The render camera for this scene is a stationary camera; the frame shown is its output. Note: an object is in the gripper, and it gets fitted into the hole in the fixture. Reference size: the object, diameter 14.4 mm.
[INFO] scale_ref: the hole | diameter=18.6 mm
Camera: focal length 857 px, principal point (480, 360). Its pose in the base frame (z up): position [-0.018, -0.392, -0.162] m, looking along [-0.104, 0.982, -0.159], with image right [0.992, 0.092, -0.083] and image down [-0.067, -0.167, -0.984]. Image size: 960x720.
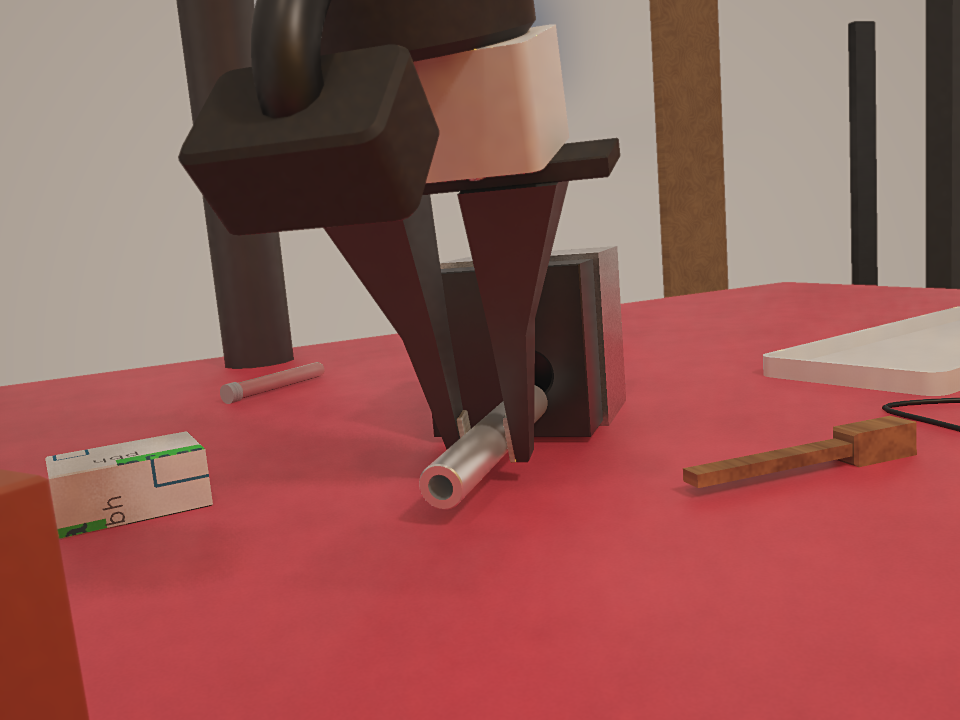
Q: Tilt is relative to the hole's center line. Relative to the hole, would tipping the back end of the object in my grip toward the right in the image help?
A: Yes
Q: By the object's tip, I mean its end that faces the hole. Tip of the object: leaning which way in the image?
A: Right
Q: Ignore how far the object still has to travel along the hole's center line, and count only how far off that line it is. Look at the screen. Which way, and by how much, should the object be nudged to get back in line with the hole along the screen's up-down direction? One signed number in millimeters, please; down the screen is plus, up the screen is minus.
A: -10.7 mm
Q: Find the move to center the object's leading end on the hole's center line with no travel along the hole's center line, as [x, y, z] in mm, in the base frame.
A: [0.0, 0.0, 10.7]
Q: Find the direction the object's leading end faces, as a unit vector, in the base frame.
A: [0.25, 0.97, 0.05]
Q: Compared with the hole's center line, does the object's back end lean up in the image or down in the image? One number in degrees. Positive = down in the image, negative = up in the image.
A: 3
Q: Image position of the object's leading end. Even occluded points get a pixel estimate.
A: (530, 401)
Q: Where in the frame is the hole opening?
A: (528, 375)
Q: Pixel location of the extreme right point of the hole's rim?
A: (551, 376)
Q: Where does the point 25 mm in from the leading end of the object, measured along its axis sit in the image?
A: (511, 419)
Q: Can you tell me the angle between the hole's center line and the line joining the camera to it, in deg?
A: 19 deg
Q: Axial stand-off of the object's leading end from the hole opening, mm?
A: 0.6 mm
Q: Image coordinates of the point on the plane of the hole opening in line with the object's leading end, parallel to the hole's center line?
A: (530, 401)
